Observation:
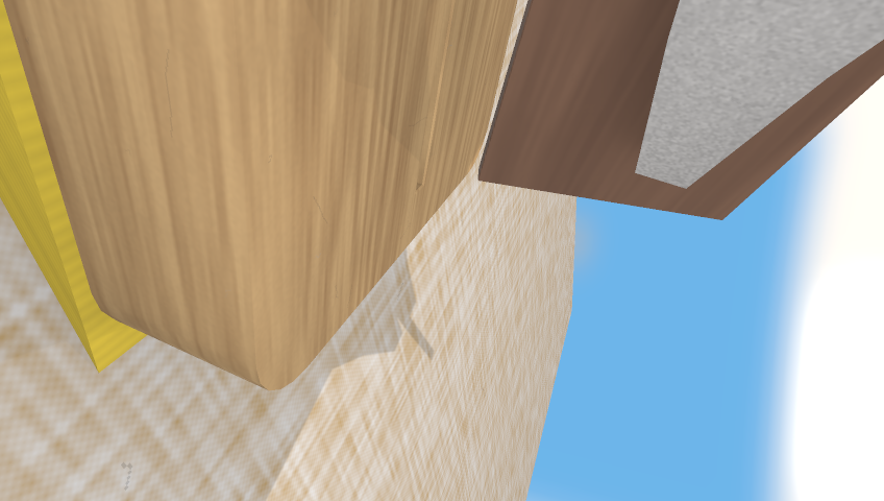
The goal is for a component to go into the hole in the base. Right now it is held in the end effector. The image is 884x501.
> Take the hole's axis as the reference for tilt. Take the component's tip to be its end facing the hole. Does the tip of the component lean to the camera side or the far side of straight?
It leans to the camera side, by 18°.

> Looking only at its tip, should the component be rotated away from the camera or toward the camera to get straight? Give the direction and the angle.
Away from the camera, 18°

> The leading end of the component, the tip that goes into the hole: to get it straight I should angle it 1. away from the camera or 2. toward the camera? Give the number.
1

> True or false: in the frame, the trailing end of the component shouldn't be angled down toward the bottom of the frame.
False

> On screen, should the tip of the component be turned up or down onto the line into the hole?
up
